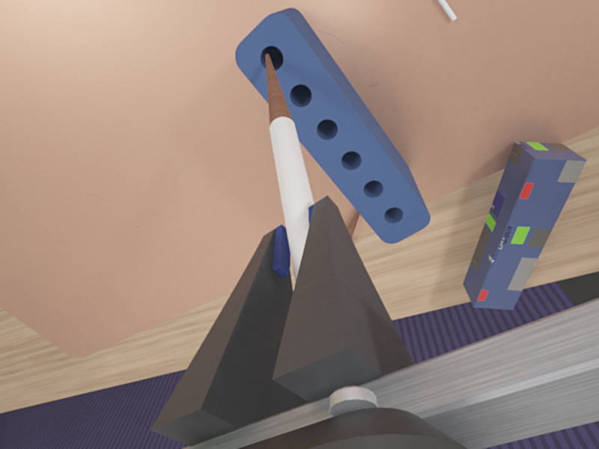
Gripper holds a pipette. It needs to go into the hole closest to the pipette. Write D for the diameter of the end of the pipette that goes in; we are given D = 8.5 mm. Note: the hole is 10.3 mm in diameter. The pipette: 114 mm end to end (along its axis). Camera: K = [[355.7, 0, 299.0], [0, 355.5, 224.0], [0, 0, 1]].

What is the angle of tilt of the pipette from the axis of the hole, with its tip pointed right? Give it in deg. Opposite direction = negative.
-13
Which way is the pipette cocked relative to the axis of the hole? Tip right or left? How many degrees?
Left, 13°
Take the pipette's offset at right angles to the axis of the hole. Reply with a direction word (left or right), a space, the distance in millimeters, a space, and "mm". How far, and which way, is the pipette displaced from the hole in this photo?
left 2 mm
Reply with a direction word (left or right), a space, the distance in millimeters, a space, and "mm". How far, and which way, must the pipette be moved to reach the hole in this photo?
right 2 mm
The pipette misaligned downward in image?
No
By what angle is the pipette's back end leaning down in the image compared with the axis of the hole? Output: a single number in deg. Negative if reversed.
17
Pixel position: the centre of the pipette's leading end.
(267, 55)
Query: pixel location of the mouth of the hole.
(271, 58)
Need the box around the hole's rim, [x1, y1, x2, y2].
[260, 45, 283, 71]
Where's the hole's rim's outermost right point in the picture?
(283, 58)
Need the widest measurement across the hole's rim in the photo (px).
26 px
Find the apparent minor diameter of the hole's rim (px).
23 px
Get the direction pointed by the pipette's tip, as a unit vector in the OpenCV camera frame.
[-0.15, -0.76, 0.63]
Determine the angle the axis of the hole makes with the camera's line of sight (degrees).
12°
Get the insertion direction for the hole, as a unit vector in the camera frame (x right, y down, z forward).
[0.08, -0.54, 0.84]
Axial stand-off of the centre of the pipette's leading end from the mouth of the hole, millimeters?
Can't tell exactly when looking along the axis: about 0 to 6 mm. A look from the side would help.
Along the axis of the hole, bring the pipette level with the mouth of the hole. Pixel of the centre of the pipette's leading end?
(267, 55)
